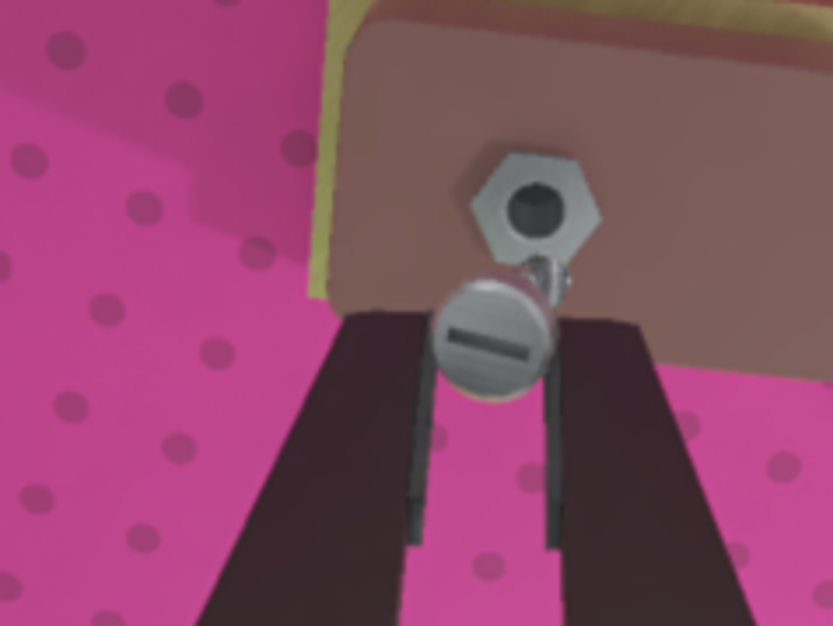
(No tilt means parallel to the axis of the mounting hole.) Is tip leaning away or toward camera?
away
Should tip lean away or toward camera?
toward
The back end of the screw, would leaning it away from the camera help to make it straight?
Yes
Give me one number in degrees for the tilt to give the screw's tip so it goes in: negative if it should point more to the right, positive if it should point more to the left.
+12°
